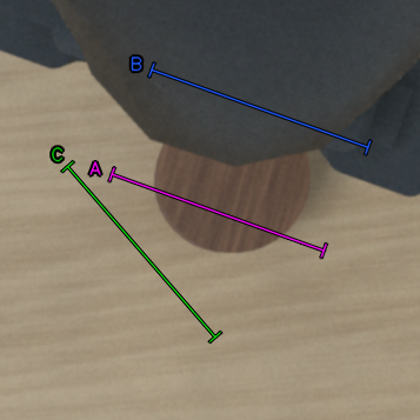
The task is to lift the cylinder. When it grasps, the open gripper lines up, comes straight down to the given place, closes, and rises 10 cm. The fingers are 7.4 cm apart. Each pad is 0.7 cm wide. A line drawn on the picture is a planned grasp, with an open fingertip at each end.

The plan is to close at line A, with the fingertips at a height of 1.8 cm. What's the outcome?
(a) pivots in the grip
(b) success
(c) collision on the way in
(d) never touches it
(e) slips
b
